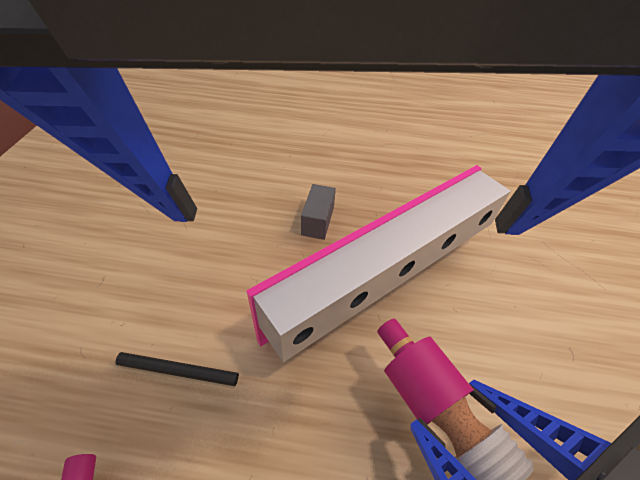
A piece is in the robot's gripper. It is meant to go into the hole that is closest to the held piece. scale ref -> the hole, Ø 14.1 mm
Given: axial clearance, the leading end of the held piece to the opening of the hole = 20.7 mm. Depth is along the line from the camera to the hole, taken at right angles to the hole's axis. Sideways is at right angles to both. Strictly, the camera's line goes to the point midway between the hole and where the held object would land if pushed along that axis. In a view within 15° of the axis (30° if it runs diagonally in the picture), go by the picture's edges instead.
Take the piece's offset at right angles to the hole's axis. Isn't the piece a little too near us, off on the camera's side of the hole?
No

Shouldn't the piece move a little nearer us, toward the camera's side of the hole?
Yes

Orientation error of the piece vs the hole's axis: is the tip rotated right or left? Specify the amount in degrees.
Right, 6 degrees

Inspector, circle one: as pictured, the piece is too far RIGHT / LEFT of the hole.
Right
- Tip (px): (386, 325)
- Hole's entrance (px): (359, 299)
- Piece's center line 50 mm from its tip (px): (444, 403)
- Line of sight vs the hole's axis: 71 degrees
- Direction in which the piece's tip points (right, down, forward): [-0.51, -0.69, 0.52]
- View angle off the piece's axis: 75 degrees
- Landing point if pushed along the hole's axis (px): (363, 300)
